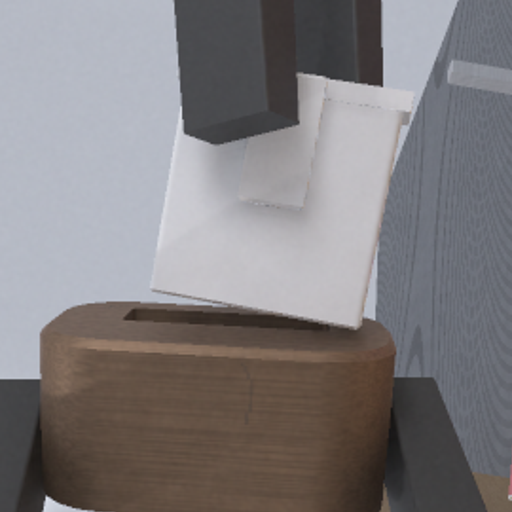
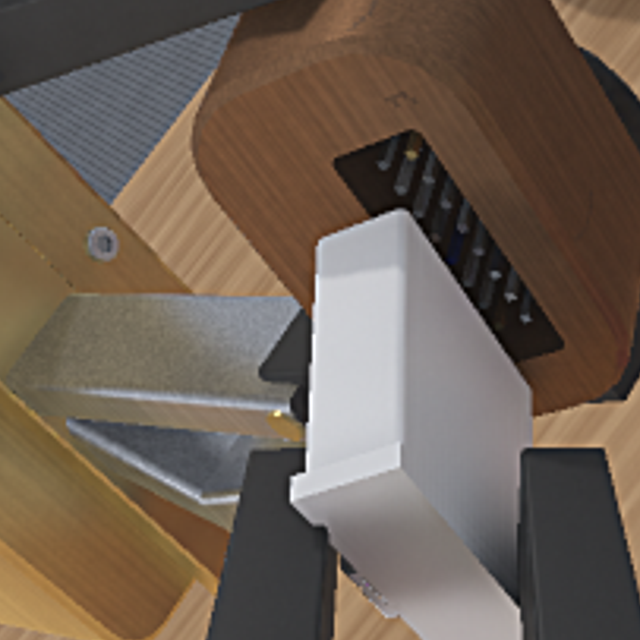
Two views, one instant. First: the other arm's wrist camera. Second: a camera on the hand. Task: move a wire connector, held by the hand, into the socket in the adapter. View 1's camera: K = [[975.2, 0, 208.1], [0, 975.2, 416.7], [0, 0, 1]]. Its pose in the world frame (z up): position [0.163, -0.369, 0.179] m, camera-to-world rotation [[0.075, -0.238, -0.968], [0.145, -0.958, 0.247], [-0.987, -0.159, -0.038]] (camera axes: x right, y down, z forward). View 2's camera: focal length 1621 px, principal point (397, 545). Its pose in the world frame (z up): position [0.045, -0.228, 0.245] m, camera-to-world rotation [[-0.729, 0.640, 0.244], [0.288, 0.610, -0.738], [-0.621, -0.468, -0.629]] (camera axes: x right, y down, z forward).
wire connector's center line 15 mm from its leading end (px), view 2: (430, 471)
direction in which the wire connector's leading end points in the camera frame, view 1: [-0.18, 0.97, 0.15]
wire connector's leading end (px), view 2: (429, 318)
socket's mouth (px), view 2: (453, 258)

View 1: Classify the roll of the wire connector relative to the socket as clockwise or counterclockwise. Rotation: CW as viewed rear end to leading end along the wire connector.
clockwise
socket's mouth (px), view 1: (227, 319)
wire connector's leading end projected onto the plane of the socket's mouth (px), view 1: (255, 327)
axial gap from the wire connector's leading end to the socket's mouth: 2 mm

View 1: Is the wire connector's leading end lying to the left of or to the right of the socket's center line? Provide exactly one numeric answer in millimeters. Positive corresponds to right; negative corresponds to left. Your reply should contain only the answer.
3

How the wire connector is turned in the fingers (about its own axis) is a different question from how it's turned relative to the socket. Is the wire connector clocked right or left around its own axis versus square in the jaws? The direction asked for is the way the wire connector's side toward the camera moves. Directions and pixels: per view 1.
right
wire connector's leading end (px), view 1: (256, 310)
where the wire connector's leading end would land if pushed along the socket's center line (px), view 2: (434, 301)

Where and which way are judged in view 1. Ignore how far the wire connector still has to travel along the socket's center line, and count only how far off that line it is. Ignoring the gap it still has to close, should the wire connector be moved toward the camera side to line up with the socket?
No

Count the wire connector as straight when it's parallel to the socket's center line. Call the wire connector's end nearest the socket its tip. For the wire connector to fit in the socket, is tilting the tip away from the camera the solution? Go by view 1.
Yes

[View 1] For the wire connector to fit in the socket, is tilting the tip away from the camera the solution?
Yes
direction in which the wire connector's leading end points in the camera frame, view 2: [0.01, -0.82, 0.58]
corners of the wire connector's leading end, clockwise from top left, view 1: (148, 290), (163, 291), (360, 328), (358, 330)

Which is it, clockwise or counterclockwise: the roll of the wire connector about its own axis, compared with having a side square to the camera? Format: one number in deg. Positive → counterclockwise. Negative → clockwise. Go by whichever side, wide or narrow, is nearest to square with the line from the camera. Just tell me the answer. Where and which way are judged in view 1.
-7.0
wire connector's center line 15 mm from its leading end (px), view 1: (281, 172)

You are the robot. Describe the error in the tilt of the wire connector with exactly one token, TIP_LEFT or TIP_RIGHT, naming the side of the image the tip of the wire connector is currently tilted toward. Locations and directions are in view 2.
TIP_LEFT

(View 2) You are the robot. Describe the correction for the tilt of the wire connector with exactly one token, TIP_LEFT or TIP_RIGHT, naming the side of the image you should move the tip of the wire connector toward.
TIP_RIGHT
